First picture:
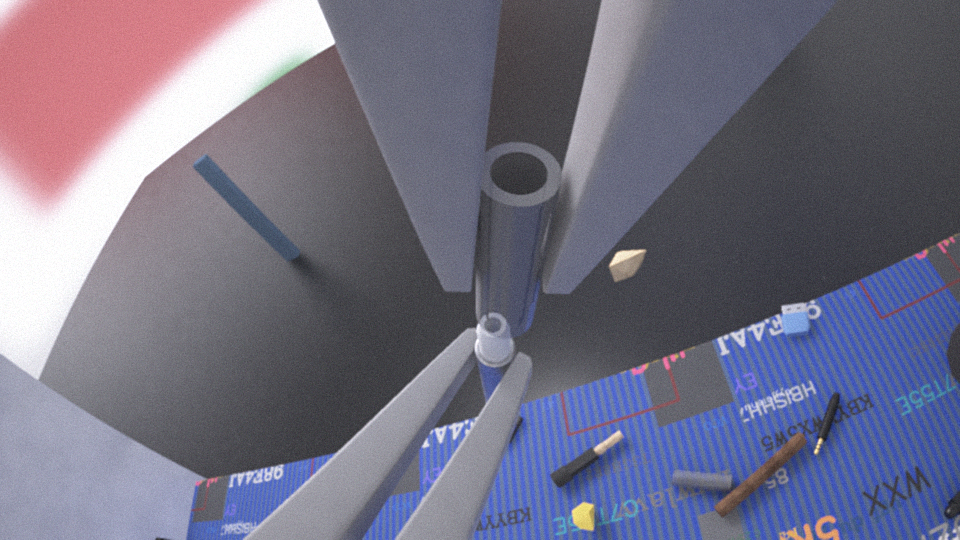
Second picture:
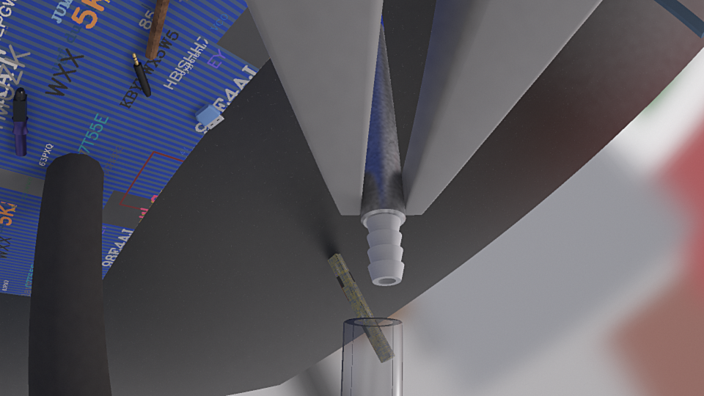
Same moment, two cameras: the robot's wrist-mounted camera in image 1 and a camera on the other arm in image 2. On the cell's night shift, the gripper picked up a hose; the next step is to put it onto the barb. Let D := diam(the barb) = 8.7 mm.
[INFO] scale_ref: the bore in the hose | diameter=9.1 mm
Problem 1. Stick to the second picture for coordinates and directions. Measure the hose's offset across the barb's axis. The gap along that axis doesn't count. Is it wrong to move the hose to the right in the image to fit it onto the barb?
No
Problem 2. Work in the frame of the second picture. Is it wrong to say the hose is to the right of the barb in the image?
Yes
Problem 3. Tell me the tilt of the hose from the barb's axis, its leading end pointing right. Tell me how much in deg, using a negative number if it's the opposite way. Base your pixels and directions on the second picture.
3.0
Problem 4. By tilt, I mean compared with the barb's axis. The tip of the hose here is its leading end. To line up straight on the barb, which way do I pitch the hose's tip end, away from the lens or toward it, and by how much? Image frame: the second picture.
Away from the lens, 3.2°
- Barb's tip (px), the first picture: (492, 324)
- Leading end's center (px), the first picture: (505, 312)
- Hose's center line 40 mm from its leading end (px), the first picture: (515, 206)
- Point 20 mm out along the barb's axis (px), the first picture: (488, 288)
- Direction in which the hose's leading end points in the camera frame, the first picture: [0.00, 0.52, 0.86]
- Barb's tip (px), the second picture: (386, 281)
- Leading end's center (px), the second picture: (373, 322)
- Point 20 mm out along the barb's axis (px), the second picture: (391, 366)
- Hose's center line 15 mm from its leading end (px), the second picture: (372, 388)
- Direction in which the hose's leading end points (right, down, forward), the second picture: [0.03, -0.88, 0.47]
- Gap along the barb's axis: 10 mm
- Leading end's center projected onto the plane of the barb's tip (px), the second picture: (371, 282)
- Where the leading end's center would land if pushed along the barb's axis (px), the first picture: (505, 329)
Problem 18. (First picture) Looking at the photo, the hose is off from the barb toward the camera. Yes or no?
Yes
